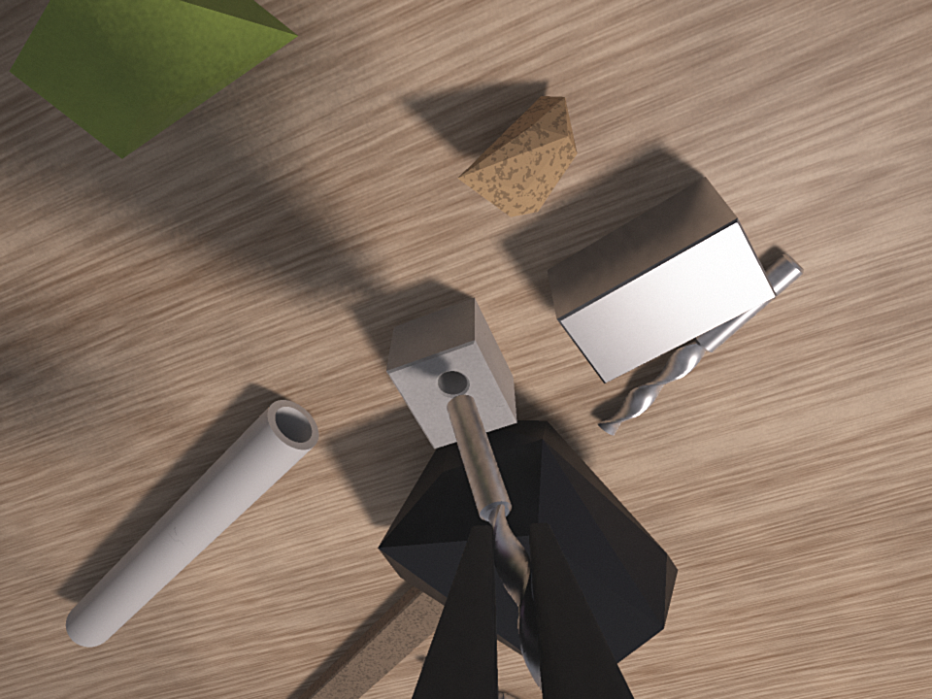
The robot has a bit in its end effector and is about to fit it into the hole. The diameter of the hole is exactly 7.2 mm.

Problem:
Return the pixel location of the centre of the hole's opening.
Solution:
[452, 384]

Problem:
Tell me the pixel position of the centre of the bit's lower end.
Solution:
[460, 402]

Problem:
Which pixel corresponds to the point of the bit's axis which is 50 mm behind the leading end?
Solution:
[528, 609]

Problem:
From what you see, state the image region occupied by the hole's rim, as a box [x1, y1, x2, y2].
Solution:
[437, 372, 467, 396]

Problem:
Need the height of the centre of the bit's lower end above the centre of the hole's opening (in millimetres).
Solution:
10.1 mm

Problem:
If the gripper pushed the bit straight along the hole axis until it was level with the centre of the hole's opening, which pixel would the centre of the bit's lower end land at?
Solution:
[460, 376]

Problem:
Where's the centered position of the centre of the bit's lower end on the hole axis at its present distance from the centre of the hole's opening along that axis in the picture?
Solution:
[451, 411]

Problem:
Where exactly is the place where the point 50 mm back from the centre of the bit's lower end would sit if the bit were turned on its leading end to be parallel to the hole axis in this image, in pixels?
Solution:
[455, 591]

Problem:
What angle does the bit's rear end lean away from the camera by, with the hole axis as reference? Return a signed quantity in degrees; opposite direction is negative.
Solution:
9.4

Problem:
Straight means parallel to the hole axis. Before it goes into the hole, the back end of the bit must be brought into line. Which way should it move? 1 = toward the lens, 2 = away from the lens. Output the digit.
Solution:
1

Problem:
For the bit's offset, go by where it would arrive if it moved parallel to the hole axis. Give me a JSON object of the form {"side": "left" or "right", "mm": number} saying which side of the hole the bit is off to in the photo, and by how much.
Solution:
{"side": "right", "mm": 1.9}

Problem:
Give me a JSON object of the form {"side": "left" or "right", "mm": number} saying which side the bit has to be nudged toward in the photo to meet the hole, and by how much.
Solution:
{"side": "left", "mm": 1.9}

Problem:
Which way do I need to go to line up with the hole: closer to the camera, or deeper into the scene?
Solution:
Deeper into the scene.

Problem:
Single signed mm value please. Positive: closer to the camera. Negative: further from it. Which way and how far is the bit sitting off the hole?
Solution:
2.6

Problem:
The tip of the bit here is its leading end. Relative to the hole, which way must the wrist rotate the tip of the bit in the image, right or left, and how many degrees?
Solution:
Right, 15.1 degrees
